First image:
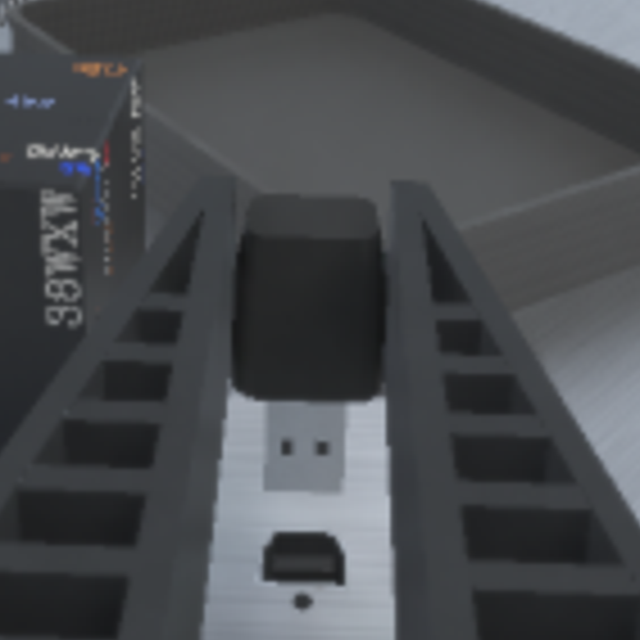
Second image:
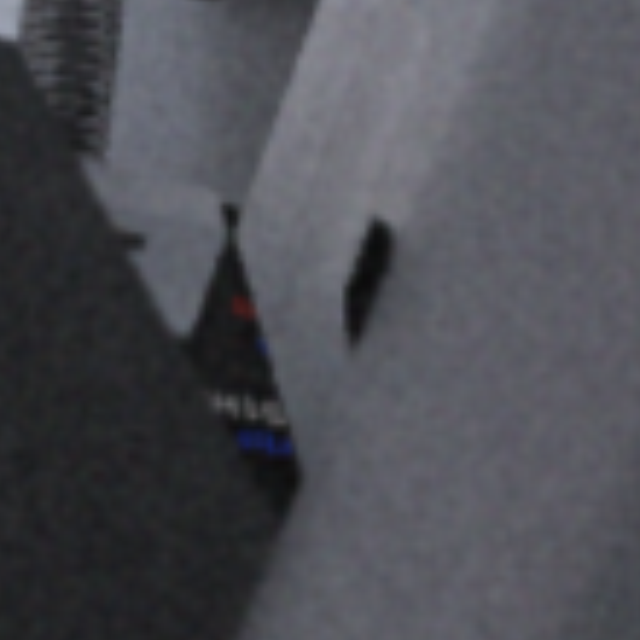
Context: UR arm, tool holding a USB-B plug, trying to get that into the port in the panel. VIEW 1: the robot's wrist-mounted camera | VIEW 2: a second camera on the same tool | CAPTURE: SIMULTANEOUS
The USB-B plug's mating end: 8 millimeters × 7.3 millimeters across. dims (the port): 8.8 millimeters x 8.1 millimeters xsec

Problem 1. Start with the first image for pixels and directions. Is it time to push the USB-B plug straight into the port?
Yes. It's lined up and straight, so slide it straight in.

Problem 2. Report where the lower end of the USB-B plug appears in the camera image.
[304, 471]

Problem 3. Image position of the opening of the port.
[303, 557]

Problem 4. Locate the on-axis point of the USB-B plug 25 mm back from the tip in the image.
[311, 260]

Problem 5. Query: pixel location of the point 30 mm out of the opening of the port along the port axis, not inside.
[312, 316]

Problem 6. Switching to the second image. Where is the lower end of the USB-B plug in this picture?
[202, 253]

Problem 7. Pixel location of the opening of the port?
[370, 287]

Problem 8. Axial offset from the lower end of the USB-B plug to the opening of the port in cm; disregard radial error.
1.12 cm

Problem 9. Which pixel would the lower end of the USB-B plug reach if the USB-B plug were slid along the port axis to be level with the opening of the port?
[368, 289]

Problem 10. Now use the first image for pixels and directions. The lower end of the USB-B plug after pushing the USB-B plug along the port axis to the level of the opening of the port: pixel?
[301, 556]

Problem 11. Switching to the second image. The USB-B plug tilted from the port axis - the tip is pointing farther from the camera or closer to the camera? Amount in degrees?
0°
